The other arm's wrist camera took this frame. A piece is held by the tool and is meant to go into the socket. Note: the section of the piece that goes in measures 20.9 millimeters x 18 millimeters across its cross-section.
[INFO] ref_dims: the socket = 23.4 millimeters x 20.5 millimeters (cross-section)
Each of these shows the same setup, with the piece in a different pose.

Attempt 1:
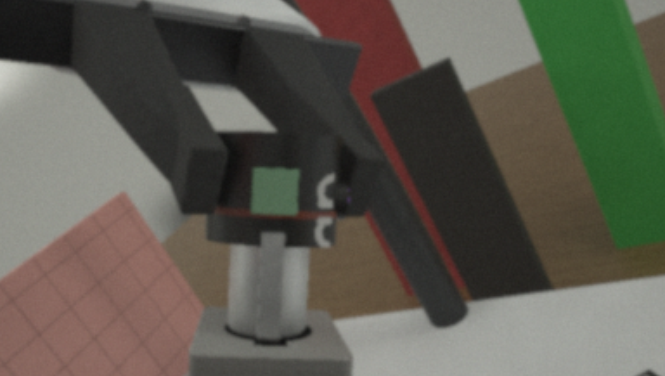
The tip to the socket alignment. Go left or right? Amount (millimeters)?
0 mm
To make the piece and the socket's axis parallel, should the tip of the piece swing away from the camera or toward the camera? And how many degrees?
0°
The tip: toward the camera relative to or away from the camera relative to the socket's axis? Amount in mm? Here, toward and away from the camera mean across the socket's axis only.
Away, 1 mm
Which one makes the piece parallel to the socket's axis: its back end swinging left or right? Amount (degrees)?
0°
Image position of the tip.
[266, 326]
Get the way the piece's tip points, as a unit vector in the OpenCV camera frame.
[-0.05, 0.99, 0.11]

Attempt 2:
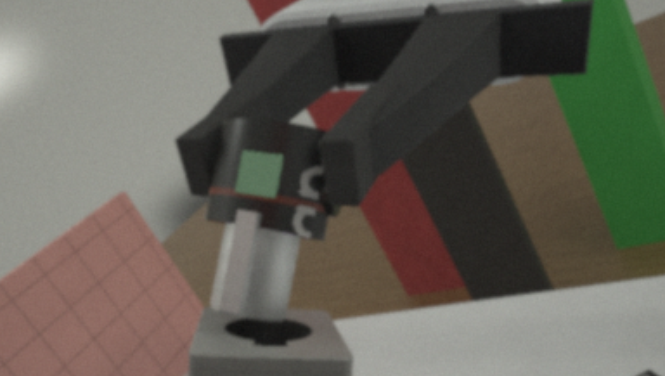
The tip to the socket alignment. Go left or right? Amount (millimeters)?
Right, 5 mm
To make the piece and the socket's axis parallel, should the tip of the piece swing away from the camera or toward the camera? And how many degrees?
Away, 8°
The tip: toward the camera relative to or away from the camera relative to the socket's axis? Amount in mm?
Away, 3 mm
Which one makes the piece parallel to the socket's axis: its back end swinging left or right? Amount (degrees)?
Left, 9°
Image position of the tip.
[247, 313]
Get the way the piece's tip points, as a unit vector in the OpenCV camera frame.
[-0.19, 0.98, -0.04]

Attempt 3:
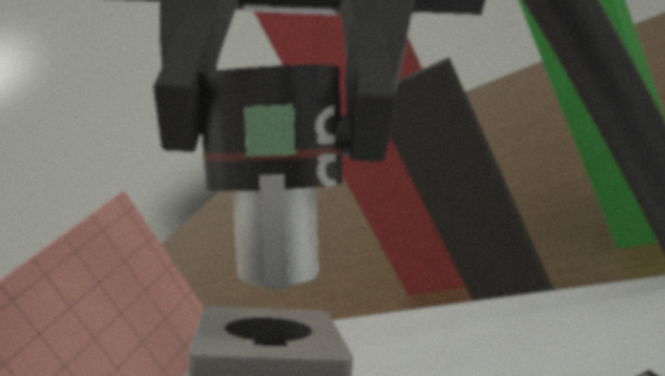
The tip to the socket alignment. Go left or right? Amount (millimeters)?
Left, 2 mm
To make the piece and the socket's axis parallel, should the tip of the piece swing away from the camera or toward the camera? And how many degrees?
Toward, 4°
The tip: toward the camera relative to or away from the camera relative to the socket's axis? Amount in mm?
Toward, 3 mm
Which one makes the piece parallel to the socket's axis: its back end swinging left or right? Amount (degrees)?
Right, 5°
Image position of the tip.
[278, 275]
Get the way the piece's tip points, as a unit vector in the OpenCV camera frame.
[0.05, 0.98, 0.17]

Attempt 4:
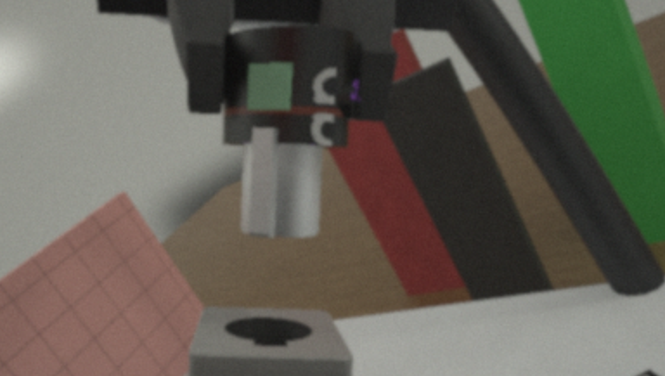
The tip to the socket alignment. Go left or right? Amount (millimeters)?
Left, 2 mm
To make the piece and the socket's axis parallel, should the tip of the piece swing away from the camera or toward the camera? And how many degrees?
0°
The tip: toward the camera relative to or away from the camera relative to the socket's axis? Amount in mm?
Away, 3 mm
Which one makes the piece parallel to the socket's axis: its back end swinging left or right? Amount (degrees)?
0°
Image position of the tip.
[279, 232]
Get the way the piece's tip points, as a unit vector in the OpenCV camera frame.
[-0.04, 0.99, 0.11]

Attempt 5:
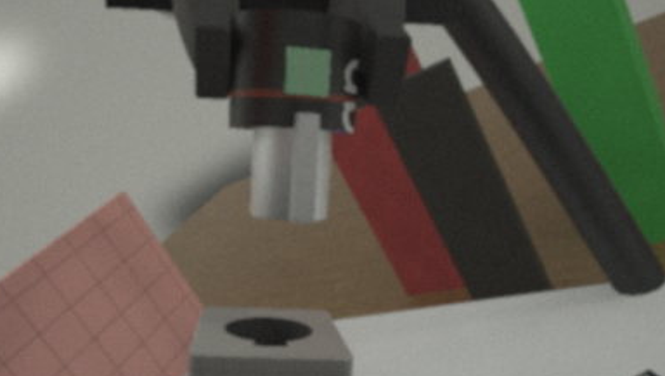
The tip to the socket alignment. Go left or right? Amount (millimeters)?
Left, 4 mm
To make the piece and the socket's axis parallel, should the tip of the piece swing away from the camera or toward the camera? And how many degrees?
Toward, 1°
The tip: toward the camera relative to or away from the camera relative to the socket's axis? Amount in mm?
Away, 5 mm
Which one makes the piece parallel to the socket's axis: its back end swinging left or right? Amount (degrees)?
0°
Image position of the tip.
[288, 216]
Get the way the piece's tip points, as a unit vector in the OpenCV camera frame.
[-0.04, 0.99, 0.13]

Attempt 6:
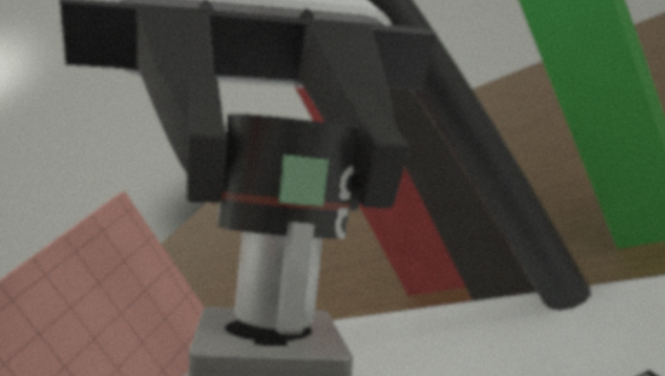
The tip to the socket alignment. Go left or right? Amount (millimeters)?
Left, 1 mm
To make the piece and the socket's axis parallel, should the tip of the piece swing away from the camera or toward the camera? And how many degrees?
0°
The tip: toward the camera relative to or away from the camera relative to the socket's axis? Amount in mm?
Toward, 2 mm
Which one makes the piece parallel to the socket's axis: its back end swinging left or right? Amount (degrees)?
Left, 3°
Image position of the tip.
[273, 318]
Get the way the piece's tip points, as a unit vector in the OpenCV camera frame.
[-0.10, 0.99, 0.11]

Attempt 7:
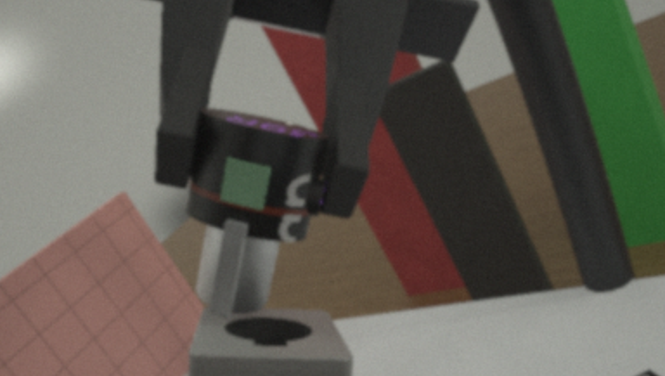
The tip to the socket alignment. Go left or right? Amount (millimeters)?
Right, 9 mm
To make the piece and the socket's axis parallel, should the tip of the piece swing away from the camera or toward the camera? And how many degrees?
Toward, 14°
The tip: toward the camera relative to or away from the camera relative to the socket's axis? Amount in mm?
Away, 12 mm
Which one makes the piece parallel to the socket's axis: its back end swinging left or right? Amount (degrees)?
Left, 8°
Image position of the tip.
[231, 296]
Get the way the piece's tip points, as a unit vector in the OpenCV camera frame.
[-0.19, 0.92, 0.33]

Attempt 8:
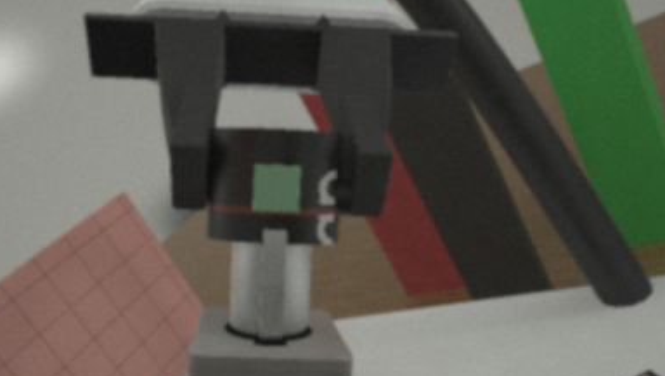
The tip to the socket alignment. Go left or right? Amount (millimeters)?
0 mm
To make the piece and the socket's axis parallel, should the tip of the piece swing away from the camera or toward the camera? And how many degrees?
0°
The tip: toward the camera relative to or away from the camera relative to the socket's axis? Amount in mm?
0 mm
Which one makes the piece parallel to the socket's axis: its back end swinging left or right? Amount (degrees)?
0°
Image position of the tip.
[268, 324]
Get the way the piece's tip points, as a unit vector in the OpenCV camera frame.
[-0.04, 0.99, 0.11]
